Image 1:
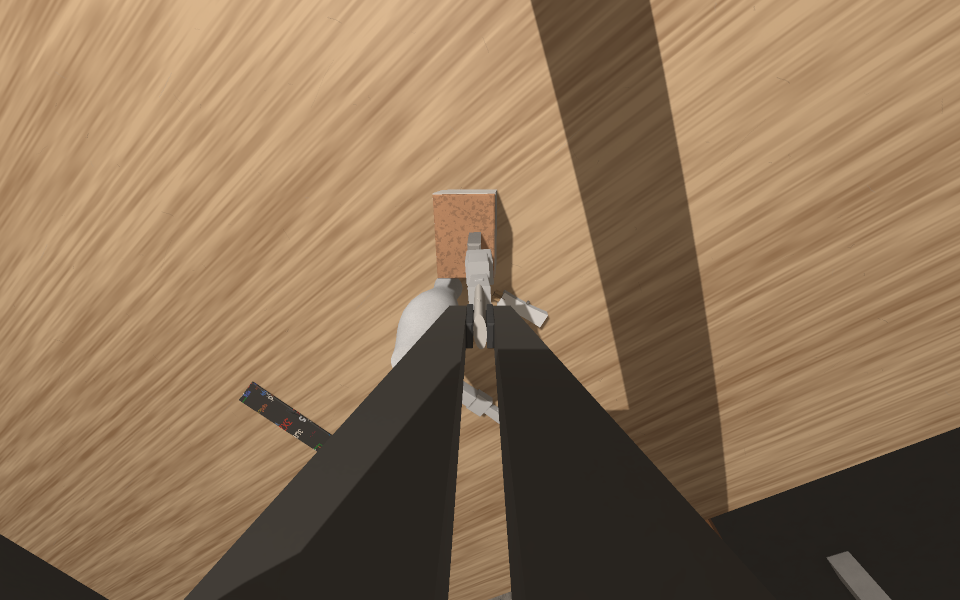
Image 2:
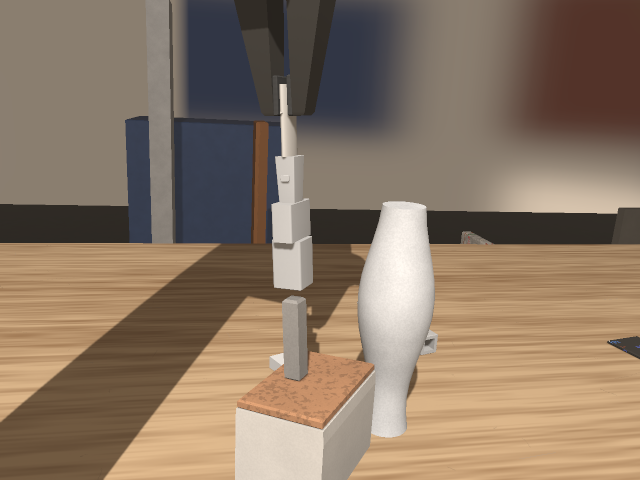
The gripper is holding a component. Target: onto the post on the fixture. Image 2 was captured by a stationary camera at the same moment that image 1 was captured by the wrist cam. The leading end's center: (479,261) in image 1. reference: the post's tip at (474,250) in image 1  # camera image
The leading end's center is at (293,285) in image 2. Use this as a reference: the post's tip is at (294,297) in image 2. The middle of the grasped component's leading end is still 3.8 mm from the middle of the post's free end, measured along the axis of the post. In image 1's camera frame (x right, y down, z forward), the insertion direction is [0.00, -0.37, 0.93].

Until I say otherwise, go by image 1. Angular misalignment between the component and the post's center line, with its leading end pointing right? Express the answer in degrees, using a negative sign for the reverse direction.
-0.2
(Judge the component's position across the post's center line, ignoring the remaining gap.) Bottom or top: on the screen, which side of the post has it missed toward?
bottom
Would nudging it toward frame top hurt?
No
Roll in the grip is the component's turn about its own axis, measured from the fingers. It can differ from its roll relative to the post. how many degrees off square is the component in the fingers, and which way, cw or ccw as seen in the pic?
3.9° ccw
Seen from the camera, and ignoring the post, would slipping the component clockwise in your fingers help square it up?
Yes
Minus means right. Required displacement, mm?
3 mm
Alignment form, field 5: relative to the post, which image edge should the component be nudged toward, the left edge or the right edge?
Left edge
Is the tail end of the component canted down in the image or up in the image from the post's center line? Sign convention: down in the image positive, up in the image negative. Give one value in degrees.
0.0
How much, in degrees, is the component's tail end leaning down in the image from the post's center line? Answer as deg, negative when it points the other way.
0.0
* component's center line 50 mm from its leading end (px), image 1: (479,295)
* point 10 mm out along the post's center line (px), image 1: (473,255)
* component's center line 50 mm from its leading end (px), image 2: (290,165)
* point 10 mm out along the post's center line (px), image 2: (293,274)
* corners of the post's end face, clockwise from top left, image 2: (285,299), (291,295), (302,296), (296,300)
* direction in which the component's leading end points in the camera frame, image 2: [0.02, 0.98, 0.21]
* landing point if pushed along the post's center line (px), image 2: (293,293)
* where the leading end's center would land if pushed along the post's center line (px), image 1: (479,259)
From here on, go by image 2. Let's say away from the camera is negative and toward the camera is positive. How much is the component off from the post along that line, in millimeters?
-6 mm
